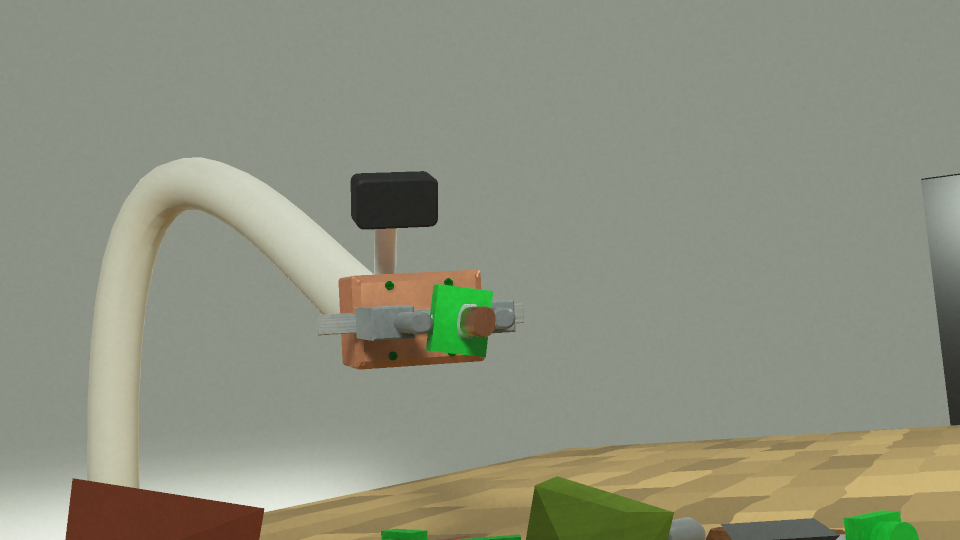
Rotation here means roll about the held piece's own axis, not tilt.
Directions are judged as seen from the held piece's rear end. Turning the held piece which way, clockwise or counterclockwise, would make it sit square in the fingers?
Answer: Clockwise
